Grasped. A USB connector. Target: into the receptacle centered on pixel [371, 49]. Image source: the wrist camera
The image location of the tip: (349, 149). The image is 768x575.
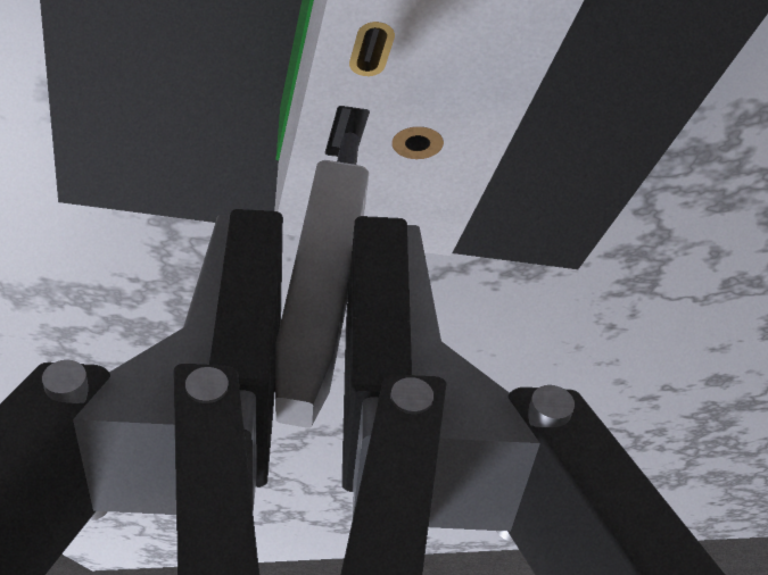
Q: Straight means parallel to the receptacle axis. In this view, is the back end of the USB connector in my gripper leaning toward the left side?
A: Yes
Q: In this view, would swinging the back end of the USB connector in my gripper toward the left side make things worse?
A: Yes
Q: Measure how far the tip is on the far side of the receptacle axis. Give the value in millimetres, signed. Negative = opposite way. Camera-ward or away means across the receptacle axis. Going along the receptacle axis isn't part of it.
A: 10.0
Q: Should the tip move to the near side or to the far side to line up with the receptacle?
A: Near side
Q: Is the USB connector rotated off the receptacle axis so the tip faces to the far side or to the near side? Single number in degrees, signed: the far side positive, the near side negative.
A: 1
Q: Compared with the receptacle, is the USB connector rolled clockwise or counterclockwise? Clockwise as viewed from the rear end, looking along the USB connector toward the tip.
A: Counterclockwise
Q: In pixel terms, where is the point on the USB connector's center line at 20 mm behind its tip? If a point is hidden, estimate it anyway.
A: (325, 262)
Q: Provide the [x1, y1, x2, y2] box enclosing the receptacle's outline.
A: [356, 27, 387, 71]
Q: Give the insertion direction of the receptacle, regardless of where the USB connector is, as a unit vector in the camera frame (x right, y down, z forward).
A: [0.04, -0.87, 0.50]
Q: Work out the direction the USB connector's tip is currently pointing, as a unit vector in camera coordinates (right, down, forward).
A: [0.17, -0.85, 0.50]
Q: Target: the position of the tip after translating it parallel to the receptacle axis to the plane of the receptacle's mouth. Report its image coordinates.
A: (351, 96)
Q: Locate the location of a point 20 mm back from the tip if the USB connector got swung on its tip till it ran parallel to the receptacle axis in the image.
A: (345, 265)
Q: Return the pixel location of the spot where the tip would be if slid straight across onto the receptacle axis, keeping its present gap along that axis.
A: (370, 105)
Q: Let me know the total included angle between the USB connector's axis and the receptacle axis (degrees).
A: 8
